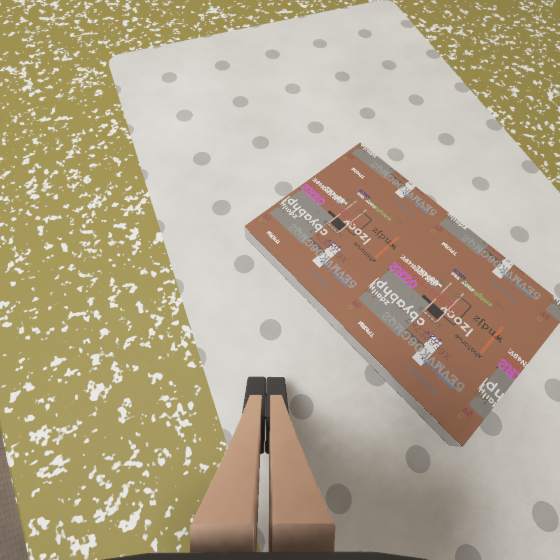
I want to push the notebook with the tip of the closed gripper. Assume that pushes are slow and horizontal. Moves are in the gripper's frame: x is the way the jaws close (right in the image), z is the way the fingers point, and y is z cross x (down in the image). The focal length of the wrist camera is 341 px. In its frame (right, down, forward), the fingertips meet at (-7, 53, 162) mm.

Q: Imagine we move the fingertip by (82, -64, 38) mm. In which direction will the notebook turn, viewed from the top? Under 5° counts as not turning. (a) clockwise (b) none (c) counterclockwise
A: b
